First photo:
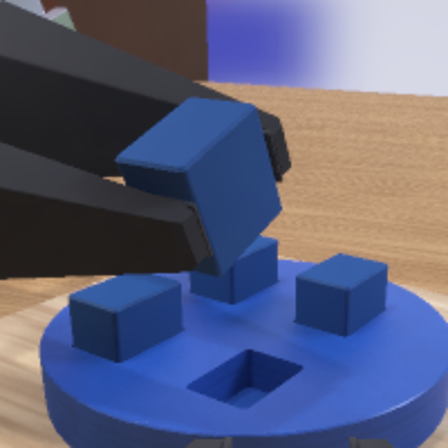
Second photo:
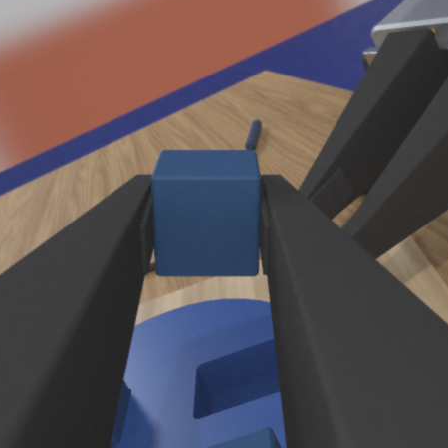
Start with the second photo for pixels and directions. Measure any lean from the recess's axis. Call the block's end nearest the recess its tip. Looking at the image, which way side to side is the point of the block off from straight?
Left
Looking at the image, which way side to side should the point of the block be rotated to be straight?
Right
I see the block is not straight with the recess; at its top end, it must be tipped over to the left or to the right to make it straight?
It must be tipped to the left.
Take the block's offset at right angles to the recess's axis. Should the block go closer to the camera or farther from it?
Farther
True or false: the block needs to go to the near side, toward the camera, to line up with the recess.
False
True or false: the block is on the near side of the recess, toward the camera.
True
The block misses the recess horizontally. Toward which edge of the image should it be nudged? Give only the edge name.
left
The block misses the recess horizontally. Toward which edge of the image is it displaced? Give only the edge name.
right
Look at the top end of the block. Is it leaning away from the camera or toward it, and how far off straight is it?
Toward the camera, 7 degrees
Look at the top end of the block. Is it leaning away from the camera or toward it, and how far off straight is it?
Toward the camera, 7 degrees
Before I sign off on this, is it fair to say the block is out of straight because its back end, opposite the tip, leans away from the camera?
No
